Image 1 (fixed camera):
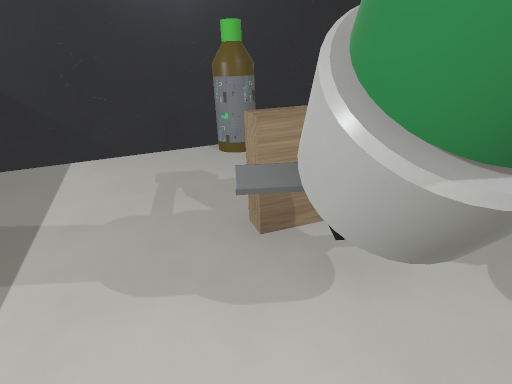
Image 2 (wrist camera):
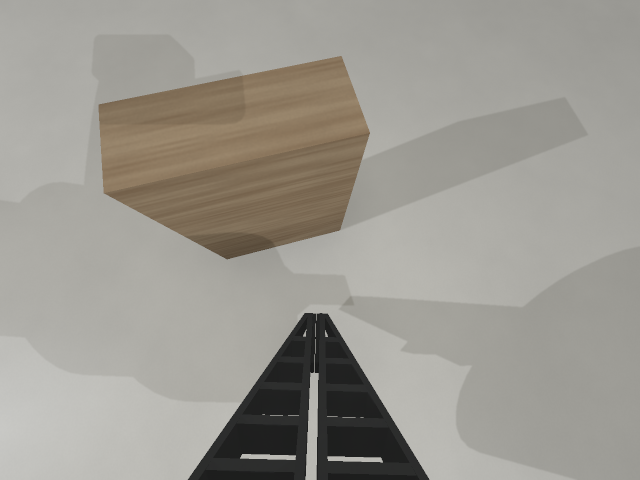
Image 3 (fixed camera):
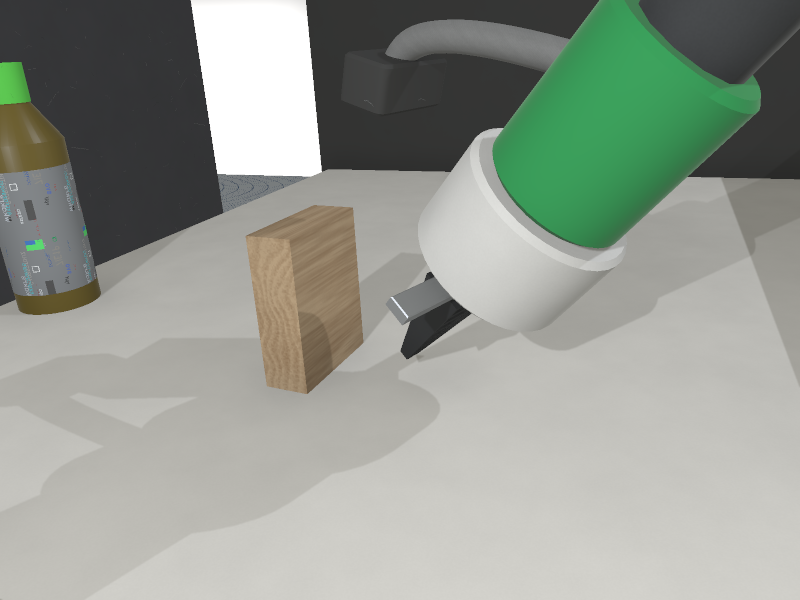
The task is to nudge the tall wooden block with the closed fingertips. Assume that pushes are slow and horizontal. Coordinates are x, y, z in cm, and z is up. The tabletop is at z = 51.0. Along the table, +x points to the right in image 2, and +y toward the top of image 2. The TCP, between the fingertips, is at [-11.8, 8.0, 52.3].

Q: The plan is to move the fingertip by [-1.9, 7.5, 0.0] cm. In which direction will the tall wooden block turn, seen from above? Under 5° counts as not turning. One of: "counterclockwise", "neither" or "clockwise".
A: counterclockwise

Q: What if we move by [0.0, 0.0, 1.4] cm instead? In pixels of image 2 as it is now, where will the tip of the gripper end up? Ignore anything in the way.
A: [316, 319]

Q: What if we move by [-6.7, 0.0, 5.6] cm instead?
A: [72, 326]

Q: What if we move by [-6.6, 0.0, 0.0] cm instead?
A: [181, 318]
